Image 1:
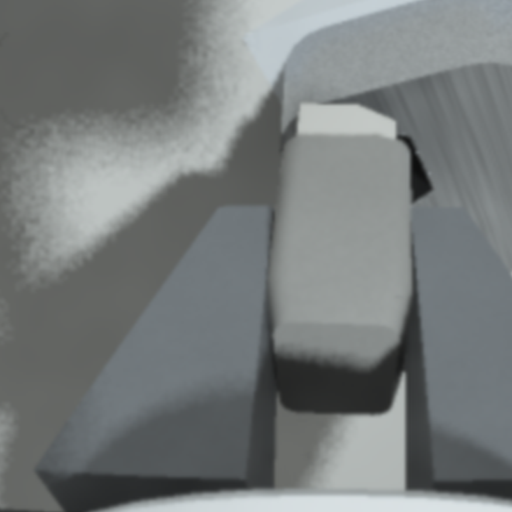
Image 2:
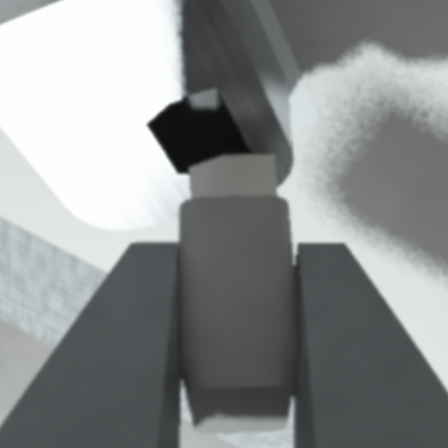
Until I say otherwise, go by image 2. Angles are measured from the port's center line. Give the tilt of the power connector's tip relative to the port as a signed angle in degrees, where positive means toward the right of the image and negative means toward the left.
-2°

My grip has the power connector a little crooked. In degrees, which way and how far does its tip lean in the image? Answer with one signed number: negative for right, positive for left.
2°

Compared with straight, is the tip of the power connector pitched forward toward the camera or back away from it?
The tip is pitched forward toward the camera.

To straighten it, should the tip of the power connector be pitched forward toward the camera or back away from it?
The tip should be pitched back away from the camera.

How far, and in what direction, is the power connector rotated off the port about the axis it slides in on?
20 degrees clockwise

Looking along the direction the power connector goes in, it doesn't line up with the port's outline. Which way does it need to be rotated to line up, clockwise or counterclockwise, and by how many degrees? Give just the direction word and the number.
counterclockwise 20

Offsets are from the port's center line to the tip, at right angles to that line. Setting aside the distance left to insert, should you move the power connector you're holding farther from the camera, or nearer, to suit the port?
Nearer

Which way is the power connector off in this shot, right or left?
It's off to the right.
